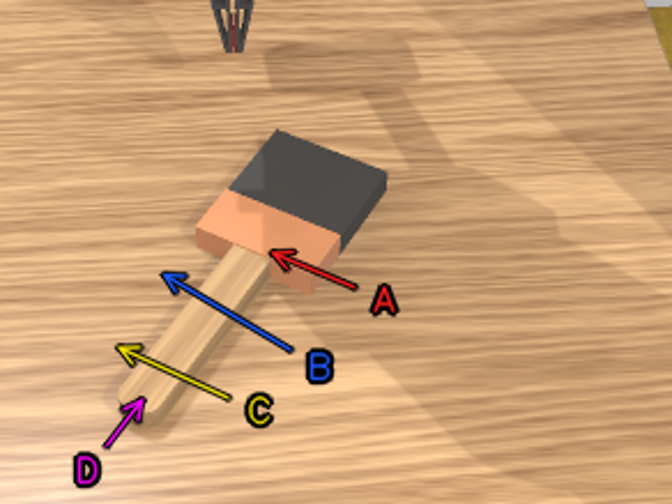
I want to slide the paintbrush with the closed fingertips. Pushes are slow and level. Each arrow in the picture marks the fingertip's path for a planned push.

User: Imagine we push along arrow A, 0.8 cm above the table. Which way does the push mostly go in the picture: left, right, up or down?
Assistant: left

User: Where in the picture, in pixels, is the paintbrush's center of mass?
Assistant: (260, 250)

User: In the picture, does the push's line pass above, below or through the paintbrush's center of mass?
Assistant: Through it

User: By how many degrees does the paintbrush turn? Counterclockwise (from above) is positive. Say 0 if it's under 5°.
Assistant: 0
